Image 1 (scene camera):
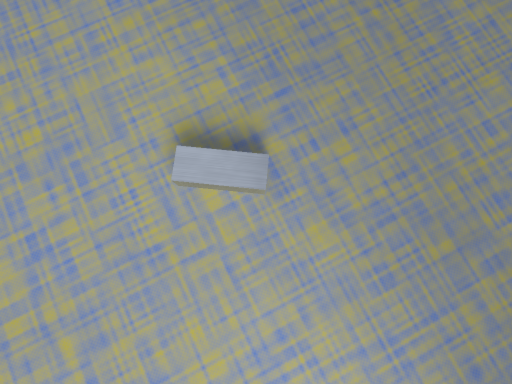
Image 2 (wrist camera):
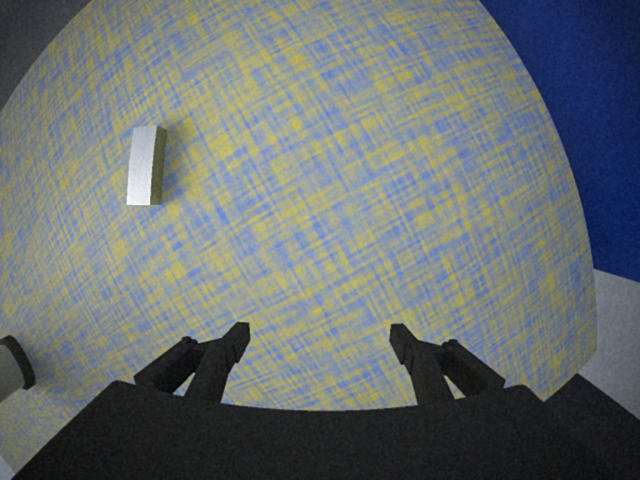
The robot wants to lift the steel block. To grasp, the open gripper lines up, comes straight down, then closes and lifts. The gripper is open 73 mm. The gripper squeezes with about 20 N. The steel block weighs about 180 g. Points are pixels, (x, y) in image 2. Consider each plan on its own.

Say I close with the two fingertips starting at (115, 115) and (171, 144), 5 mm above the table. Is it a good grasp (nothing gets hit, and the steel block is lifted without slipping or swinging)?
No.

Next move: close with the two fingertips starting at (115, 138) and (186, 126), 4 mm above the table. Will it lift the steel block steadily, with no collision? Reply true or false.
true

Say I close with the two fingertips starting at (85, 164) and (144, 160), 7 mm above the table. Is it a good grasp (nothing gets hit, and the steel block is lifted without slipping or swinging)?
No.

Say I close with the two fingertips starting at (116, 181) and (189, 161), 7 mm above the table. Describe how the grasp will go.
It's held firmly, and lifts cleanly.

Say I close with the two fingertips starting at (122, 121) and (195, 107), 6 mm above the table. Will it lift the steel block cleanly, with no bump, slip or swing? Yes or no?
No

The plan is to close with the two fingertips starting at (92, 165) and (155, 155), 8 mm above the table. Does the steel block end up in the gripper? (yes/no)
no

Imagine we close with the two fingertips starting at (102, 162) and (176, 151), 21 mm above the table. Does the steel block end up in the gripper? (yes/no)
no
